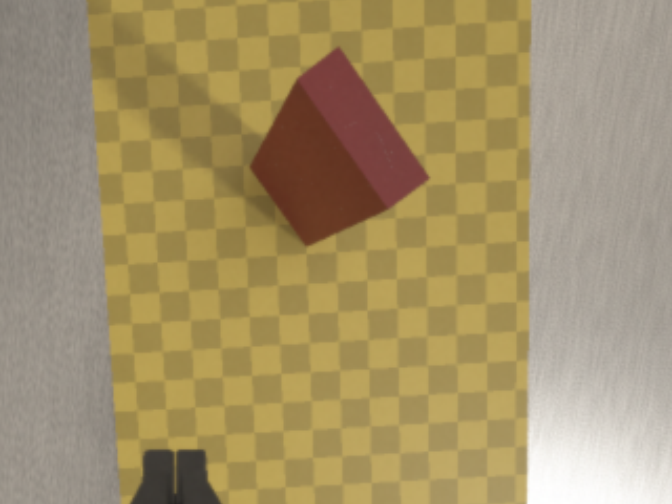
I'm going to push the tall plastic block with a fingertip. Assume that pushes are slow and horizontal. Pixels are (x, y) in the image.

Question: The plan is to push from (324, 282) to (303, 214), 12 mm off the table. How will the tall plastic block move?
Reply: It slides along with almost no turn.
